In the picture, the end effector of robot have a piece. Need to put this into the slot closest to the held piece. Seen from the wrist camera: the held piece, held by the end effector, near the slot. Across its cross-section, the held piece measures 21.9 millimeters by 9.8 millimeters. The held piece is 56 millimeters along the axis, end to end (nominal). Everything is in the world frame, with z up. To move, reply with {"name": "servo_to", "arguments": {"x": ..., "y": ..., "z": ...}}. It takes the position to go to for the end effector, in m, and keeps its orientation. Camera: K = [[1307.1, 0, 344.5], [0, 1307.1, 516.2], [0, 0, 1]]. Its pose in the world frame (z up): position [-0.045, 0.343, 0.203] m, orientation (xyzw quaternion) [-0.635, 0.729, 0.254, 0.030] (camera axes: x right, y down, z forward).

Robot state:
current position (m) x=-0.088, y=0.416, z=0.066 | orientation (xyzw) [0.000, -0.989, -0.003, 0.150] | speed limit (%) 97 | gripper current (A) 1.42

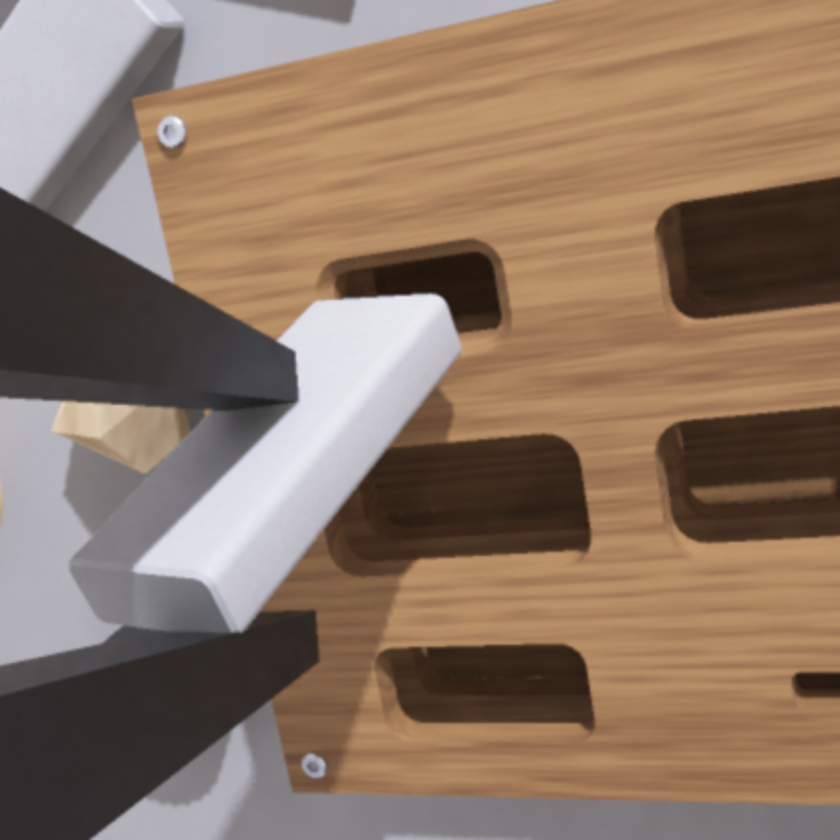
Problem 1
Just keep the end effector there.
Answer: {"name": "servo_to", "arguments": {"x": -0.088, "y": 0.416, "z": 0.066}}
